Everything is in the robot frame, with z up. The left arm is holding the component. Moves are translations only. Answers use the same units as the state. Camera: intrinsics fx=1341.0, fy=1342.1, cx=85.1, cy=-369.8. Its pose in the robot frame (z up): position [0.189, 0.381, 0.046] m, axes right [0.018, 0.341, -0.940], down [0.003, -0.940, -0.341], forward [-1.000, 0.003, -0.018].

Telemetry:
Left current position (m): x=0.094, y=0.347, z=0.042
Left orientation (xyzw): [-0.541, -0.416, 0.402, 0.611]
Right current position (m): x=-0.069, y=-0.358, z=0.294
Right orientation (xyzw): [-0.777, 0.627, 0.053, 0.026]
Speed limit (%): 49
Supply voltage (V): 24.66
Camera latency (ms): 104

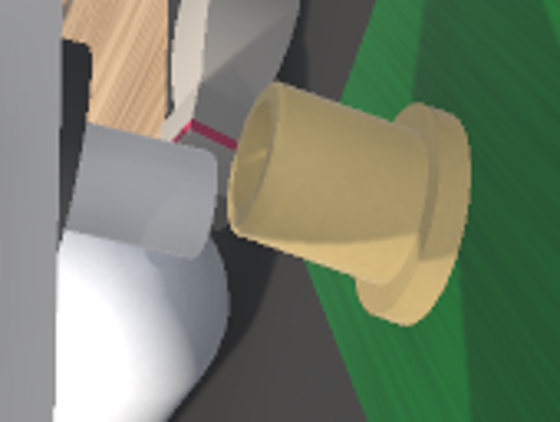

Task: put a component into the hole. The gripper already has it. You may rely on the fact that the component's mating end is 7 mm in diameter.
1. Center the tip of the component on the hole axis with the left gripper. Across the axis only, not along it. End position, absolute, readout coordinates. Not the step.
x=0.088, y=0.349, z=0.042
